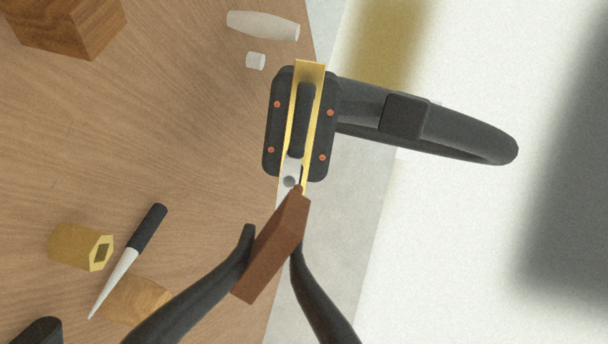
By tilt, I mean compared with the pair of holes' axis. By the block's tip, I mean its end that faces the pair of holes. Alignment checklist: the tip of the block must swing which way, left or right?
left
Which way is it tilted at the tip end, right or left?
right
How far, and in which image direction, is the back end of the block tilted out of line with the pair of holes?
3° to the left
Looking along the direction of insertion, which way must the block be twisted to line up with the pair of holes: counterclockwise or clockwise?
counterclockwise
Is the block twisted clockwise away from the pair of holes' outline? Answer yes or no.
Yes
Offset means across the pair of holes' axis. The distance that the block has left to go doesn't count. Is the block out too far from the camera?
No
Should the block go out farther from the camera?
Yes
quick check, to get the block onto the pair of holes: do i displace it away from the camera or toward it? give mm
away from the camera, 2.1 mm
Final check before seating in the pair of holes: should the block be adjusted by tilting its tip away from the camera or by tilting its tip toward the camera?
It should be adjusted by tilting its tip 4° away from the camera.
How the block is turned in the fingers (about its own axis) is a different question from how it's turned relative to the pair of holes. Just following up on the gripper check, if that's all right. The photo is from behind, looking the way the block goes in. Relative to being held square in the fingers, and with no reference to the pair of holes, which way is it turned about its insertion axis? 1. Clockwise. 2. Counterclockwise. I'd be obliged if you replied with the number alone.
1
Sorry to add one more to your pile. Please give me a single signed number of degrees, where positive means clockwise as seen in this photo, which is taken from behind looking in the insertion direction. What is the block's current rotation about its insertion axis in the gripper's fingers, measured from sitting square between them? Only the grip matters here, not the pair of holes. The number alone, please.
29
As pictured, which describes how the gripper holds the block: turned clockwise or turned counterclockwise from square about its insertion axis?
It's held turned clockwise from square.
